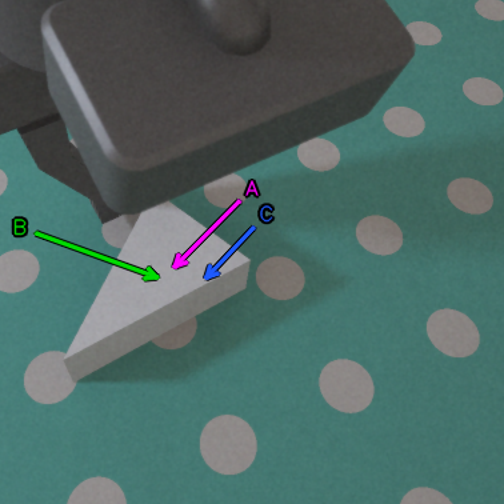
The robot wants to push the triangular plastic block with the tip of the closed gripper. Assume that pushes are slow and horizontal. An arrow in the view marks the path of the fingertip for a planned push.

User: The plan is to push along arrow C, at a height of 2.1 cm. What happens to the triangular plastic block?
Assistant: It slides, and turns clockwise by about 30° (seen from above).
